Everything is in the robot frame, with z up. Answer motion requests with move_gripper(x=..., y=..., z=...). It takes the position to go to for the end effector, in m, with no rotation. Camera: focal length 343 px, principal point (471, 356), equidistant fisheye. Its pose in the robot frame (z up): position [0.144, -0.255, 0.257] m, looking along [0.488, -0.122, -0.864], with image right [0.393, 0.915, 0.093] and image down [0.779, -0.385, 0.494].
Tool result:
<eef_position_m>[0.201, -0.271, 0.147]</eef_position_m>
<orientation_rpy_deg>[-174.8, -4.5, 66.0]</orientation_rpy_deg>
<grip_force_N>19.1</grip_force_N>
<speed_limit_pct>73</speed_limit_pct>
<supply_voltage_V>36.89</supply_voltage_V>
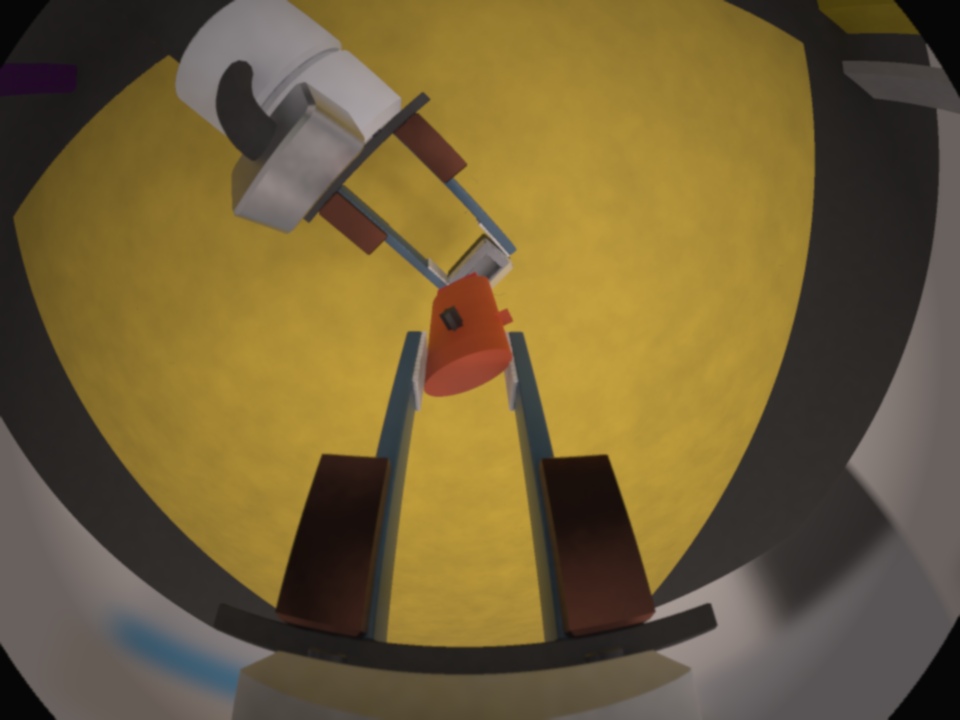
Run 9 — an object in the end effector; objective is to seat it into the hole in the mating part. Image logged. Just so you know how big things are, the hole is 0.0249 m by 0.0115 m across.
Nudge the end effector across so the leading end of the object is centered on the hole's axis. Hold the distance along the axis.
move_gripper(x=0.208, y=-0.262, z=0.148)
